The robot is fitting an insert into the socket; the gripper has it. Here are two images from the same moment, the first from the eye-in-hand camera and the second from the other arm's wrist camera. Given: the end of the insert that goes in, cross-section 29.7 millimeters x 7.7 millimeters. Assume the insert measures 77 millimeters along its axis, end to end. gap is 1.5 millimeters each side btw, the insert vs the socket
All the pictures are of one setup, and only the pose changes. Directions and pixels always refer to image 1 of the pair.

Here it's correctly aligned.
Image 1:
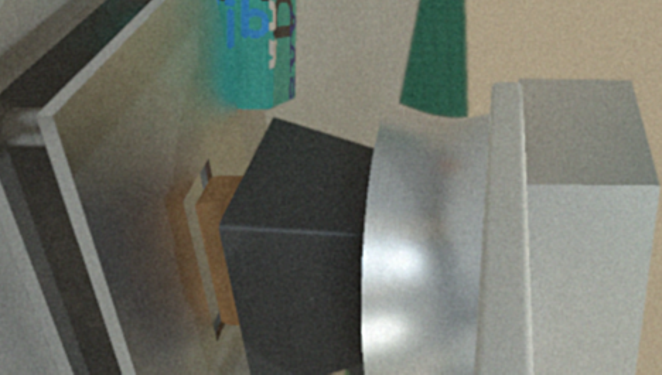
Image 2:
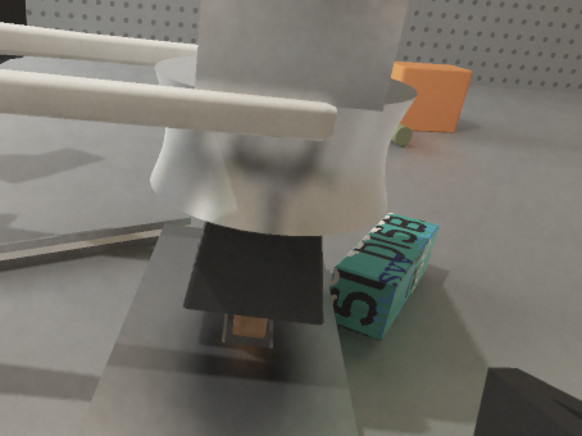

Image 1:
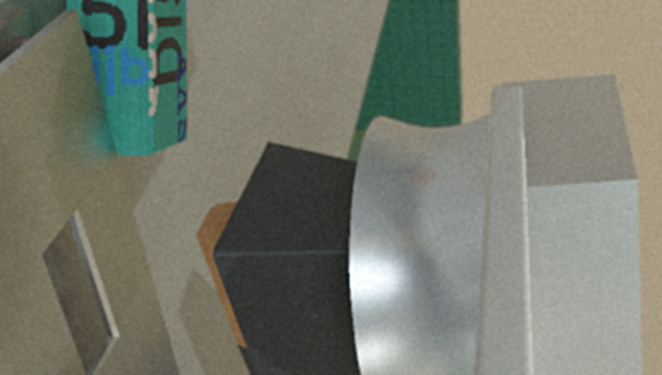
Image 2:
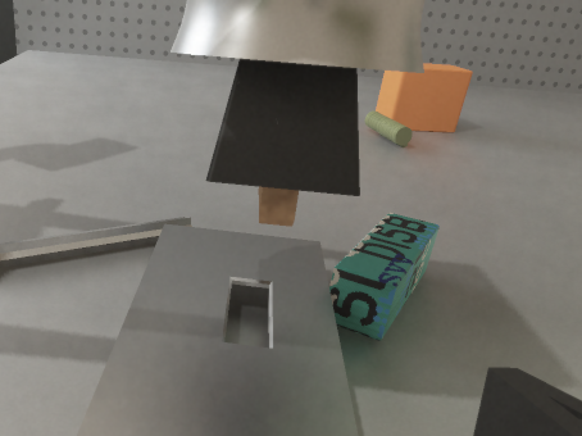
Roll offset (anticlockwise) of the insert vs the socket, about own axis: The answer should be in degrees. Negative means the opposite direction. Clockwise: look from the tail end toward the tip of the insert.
0
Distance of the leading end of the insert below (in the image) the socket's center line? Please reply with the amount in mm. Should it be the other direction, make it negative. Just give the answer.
-4
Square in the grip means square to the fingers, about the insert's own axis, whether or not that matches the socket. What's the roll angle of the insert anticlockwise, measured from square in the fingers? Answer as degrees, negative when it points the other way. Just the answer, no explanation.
0
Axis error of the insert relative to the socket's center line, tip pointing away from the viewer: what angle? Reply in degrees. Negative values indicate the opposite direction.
5
